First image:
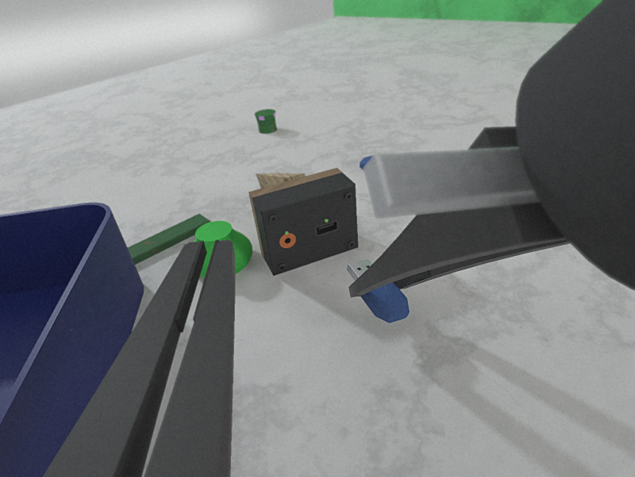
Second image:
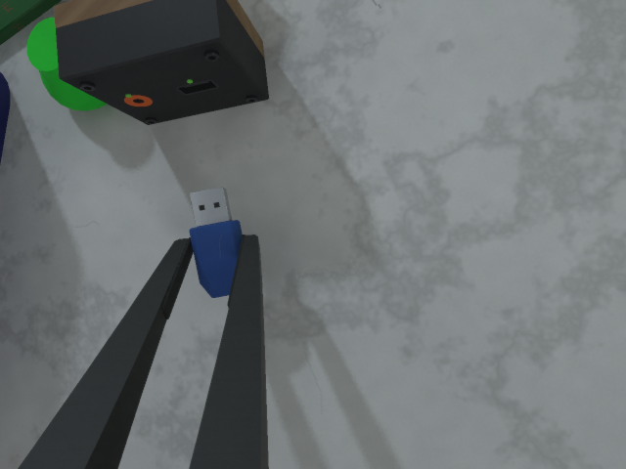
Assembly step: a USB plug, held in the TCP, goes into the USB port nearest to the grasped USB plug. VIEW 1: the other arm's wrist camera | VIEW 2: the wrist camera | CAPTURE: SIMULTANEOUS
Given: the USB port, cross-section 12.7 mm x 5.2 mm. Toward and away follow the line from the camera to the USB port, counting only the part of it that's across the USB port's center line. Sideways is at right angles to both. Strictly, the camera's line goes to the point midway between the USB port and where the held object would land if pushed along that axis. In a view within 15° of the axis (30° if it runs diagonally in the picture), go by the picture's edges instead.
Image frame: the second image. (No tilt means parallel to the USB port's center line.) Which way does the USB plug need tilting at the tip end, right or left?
Right

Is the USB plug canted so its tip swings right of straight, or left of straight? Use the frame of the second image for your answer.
Left

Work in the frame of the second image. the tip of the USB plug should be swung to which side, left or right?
right

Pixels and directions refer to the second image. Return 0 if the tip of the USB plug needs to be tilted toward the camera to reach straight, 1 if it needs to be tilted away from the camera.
1

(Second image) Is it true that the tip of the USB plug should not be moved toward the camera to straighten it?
Yes
